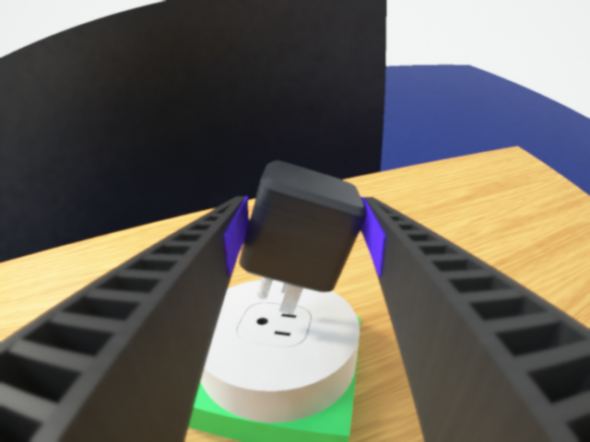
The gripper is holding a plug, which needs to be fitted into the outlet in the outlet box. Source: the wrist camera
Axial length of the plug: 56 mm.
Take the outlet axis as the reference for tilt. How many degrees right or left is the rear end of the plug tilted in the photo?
18° right.

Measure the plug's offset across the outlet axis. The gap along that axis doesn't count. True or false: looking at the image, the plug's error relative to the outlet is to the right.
True

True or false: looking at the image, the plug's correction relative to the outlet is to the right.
False

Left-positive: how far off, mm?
-0.9 mm

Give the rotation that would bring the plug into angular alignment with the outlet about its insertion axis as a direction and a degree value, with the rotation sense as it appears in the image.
clockwise 10 deg

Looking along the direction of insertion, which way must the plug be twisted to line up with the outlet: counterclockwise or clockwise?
clockwise

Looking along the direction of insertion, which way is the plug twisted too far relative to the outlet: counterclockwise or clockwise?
counterclockwise

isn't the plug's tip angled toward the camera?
no
